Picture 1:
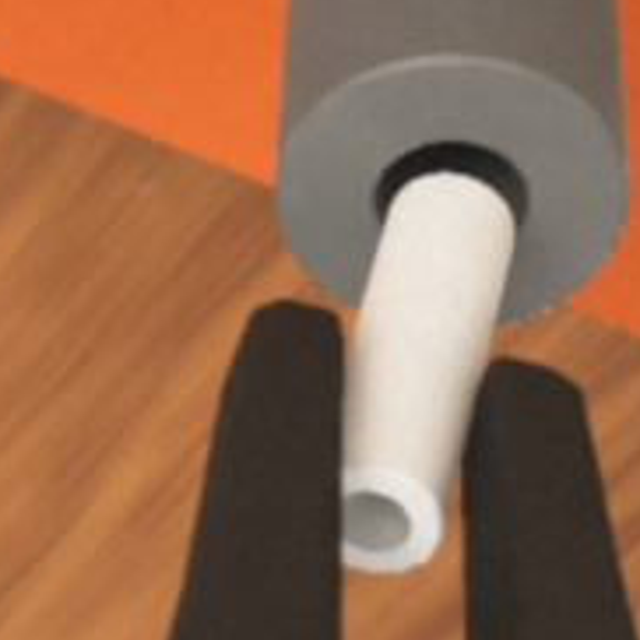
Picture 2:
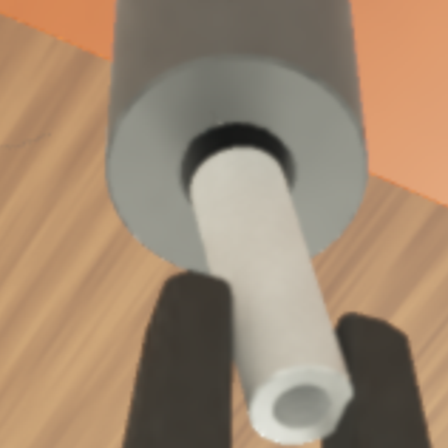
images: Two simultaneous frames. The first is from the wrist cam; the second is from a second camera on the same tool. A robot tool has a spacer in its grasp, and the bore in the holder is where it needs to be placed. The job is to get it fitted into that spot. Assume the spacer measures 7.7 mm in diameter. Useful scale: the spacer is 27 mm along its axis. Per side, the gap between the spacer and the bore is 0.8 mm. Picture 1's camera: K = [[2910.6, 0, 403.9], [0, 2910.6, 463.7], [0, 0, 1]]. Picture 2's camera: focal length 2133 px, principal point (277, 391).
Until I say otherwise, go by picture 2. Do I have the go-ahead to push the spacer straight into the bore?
Not yet. Swing the spacer's tail end 9.1° left and 3.9° to the near side, pivoting on its tip. Then slide it straight in.
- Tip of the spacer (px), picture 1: (451, 226)
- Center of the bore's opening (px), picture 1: (451, 203)
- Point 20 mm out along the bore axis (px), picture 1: (451, 430)
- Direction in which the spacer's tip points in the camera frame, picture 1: [0.17, -0.65, 0.74]
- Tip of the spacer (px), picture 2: (237, 187)
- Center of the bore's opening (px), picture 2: (237, 172)
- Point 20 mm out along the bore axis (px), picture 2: (240, 315)
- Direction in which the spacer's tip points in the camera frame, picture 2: [-0.18, -0.66, 0.73]
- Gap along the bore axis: 2.2 mm
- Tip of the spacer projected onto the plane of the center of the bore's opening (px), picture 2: (237, 172)
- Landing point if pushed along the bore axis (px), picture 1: (451, 203)
